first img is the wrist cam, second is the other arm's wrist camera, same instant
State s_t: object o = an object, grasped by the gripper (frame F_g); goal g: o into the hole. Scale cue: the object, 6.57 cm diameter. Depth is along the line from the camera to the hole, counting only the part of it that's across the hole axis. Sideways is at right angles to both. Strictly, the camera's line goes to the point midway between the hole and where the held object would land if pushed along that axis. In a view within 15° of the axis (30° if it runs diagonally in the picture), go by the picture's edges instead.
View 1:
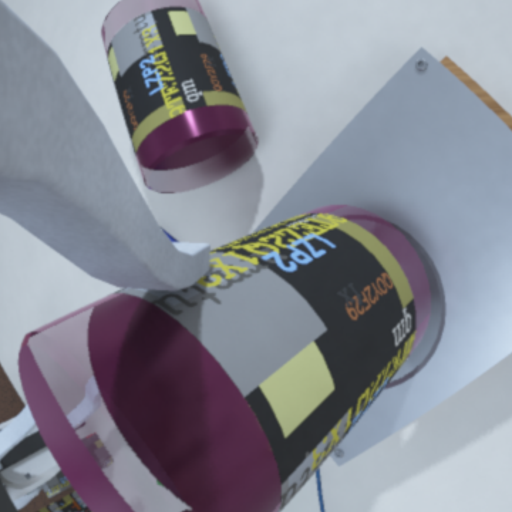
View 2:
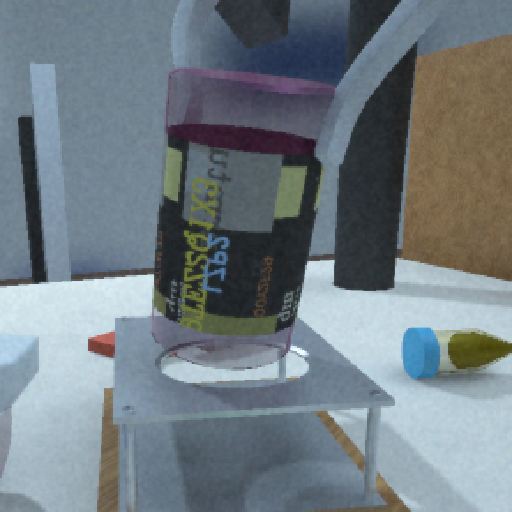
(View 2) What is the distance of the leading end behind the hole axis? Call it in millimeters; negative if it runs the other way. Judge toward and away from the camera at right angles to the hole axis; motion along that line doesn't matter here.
5.4

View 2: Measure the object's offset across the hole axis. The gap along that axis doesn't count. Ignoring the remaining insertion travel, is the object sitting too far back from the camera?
Yes.

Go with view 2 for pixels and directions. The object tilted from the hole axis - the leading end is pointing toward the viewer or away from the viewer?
Away

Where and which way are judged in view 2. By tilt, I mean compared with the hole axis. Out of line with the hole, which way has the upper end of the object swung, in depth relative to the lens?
Toward the lens

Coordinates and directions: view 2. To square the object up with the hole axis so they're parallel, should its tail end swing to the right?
No
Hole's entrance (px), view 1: (356, 305)
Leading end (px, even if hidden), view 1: (349, 289)
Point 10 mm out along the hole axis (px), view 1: (346, 311)
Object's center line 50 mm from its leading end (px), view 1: (267, 350)
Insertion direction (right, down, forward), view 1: [0.46, -0.16, 0.87]
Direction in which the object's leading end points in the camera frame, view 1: [0.52, -0.35, 0.78]
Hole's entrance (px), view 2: (233, 359)
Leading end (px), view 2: (220, 336)
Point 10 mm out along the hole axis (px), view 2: (233, 338)
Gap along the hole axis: 9.7 mm
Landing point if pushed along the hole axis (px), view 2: (220, 356)
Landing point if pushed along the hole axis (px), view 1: (359, 285)
